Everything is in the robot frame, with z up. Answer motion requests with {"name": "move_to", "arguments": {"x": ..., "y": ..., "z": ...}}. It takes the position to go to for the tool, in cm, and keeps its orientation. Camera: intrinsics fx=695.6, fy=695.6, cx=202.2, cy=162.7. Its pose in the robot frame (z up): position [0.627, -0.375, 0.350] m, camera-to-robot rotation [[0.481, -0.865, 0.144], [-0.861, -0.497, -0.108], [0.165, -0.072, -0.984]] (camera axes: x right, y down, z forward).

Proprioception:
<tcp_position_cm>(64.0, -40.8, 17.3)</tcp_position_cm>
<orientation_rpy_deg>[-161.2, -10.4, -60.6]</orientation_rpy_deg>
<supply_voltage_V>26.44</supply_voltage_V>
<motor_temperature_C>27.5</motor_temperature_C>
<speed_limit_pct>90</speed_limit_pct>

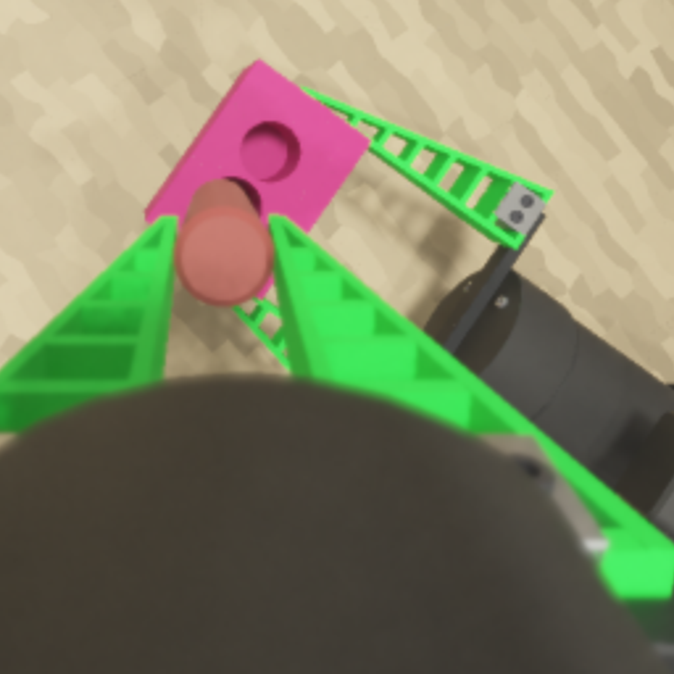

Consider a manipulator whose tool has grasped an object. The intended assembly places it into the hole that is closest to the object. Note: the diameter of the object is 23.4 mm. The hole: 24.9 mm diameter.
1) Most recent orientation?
[-161.2, -10.4, -60.6]
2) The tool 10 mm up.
{"name": "move_to", "arguments": {"x": 64.0, "y": -40.8, "z": 18.3}}
